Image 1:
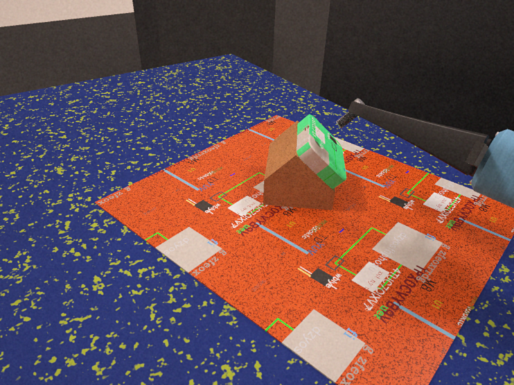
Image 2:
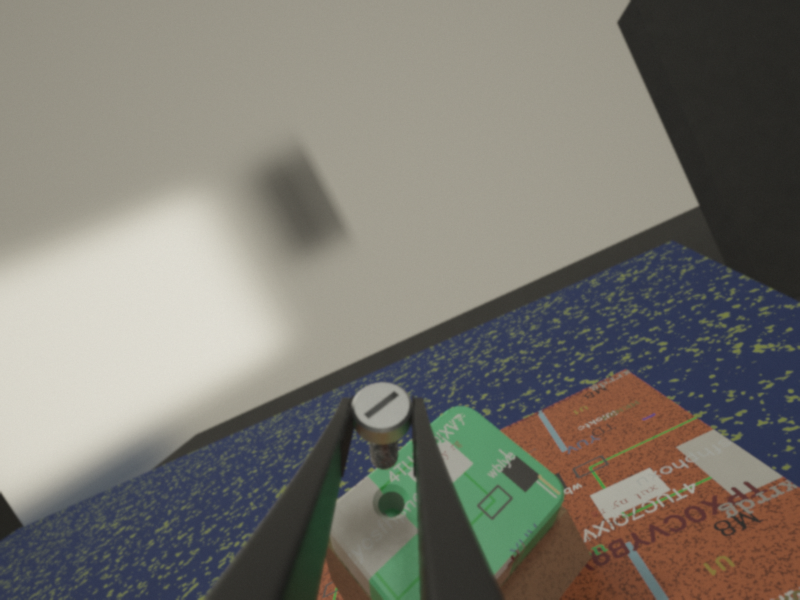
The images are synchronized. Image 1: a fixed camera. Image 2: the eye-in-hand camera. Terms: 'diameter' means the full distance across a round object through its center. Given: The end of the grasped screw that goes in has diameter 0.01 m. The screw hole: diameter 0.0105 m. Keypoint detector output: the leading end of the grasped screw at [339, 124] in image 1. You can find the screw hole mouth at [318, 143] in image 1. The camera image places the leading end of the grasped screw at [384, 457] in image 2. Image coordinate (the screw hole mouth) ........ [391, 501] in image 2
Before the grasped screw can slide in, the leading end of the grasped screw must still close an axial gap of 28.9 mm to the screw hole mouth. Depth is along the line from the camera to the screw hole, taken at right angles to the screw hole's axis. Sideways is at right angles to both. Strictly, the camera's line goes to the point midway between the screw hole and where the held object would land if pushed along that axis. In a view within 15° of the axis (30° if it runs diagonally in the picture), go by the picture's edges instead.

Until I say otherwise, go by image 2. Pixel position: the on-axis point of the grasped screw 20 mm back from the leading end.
[382, 424]
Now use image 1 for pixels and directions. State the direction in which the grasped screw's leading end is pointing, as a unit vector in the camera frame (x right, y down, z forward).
[-0.70, 0.54, 0.47]
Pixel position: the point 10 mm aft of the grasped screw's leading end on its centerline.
[346, 118]
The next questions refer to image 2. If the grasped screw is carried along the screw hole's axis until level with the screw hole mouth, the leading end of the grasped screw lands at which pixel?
[386, 497]
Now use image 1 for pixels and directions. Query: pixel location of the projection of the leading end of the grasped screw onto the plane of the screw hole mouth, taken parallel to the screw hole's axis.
[317, 141]
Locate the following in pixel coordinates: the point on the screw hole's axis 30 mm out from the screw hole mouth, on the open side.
[341, 125]
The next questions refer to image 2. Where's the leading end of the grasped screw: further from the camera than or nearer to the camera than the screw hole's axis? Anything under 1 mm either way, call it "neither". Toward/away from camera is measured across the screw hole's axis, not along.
further
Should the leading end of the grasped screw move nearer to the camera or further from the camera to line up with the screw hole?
nearer
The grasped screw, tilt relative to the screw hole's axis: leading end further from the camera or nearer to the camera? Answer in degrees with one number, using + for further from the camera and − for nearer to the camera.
0
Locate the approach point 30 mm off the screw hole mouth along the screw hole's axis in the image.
[389, 460]
